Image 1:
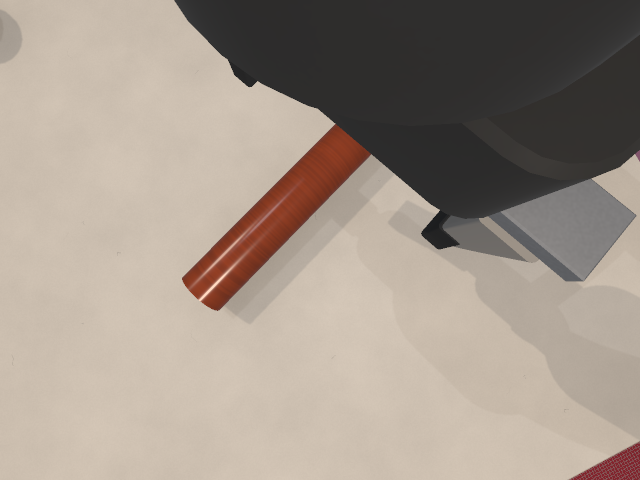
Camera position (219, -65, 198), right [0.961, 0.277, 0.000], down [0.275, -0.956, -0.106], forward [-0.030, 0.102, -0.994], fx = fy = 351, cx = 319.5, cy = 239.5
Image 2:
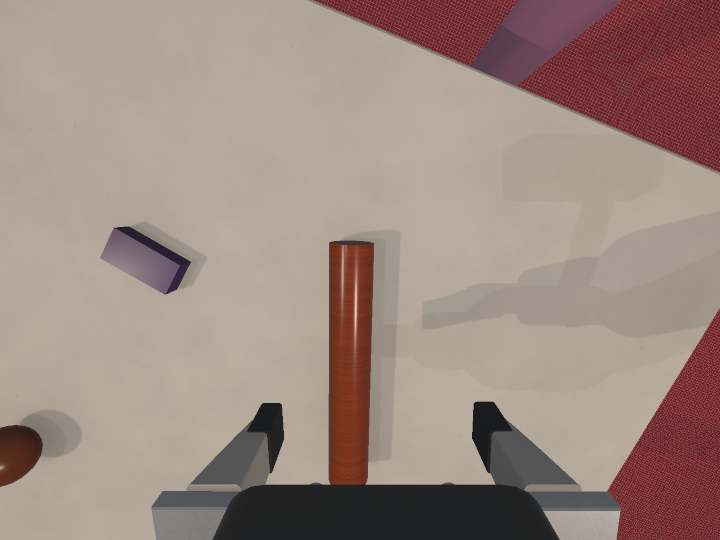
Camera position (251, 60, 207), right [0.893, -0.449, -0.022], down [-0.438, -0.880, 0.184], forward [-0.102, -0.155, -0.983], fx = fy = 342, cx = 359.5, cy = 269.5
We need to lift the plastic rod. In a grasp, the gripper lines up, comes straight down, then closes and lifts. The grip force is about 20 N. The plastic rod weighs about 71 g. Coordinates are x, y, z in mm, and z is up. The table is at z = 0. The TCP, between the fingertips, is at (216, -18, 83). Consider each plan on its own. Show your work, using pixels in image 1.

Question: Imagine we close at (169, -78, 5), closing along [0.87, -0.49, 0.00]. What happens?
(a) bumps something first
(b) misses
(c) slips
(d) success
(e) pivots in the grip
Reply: Open fingertips: (179, 225) and (274, 324)
Their height above the table: 5 mm
Way in: clear.
The fingers overlap it by 21 mm from their tips.
Width at the pads: 25 mm
Once gripped, the pads press on it head-on.
Weight: about 71 g
Center of mass: (303, 190), 62 mm horizontally from the middle of where it's gripped
The pads can hold that.
Answer: d

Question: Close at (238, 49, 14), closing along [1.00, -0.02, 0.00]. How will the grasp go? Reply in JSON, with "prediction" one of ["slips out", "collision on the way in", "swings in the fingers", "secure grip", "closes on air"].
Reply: Open fingertips: (344, 69) and (476, 108)
Their height above the table: 14 mm
Way in: clear.
The fingers overlap it by 12 mm from their tips.
They meet a corner or a slope.
That's too steep for friction to hold.
Answer: {"prediction": "slips out"}

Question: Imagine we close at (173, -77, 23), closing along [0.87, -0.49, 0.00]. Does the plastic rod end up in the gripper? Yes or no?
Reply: Open fingertips: (172, 221) and (276, 331)
Their height above the table: 23 mm
Way in: clear.
The fingers overlap it by 2 mm from their tips.
They meet a corner or a slope.
That's too steep for friction to hold.
Answer: No

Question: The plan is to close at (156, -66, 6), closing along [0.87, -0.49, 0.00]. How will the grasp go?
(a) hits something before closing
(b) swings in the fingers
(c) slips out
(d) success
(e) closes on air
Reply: Open fingertips: (162, 198) and (256, 296)
Their height above the table: 6 mm
Way in: clear.
The fingers overlap it by 20 mm from their tips.
Width at the pads: 26 mm
Once gripped, the pads press on it head-on.
Weight: about 71 g
Center of mass: (303, 190), 58 mm horizontally from the middle of where it's gripped
The pads can hold that.
Answer: d

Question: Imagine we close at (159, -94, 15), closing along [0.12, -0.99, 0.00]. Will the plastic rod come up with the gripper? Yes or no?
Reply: Open fingertips: (177, 373) and (206, 226)
Their height above the table: 15 mm
Way in: clear.
The fingers overlap it by 11 mm from their tips.
They only catch its edge, so the first finger pushes it aside.
Answer: No
